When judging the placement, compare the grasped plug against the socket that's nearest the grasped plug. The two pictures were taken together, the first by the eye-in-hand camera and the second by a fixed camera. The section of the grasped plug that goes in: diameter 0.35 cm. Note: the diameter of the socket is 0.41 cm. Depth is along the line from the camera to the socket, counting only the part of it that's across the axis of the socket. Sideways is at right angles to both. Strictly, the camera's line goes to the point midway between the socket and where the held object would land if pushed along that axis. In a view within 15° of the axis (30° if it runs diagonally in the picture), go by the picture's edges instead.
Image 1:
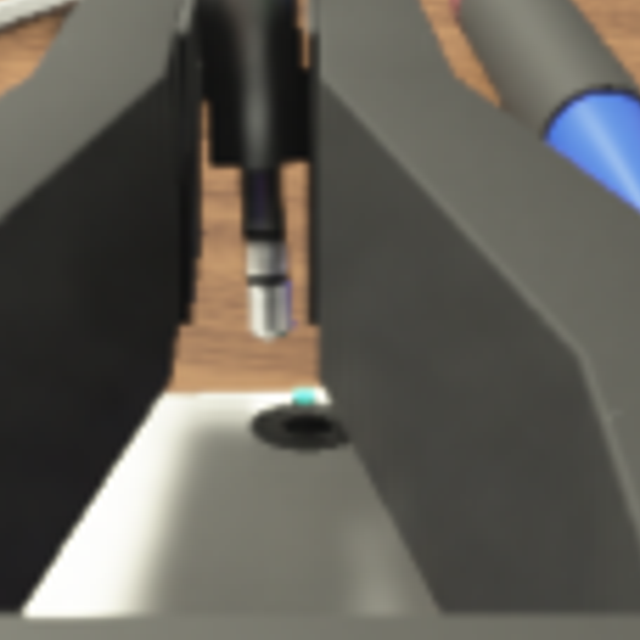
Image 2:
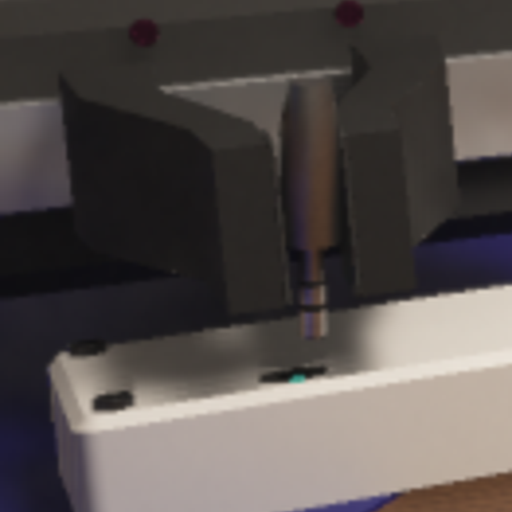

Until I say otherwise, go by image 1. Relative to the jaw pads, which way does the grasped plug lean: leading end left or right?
Right
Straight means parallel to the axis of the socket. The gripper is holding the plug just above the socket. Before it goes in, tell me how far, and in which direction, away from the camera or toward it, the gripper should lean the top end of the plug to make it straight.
9.1 degrees, toward the camera
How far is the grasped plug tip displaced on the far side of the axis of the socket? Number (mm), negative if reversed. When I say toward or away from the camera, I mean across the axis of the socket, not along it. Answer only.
4.5
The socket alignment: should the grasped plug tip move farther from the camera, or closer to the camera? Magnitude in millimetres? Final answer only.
4.5 mm closer
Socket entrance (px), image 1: [308, 425]
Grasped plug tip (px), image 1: [272, 334]
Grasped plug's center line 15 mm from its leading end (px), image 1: [258, 148]
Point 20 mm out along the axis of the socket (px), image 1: [308, 182]
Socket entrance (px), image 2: [292, 375]
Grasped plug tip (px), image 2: [312, 337]
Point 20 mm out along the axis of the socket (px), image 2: [278, 234]
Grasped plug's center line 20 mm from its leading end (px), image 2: [310, 198]
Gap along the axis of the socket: 5.8 mm
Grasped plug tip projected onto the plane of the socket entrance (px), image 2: [316, 378]
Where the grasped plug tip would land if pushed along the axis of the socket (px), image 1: [272, 401]
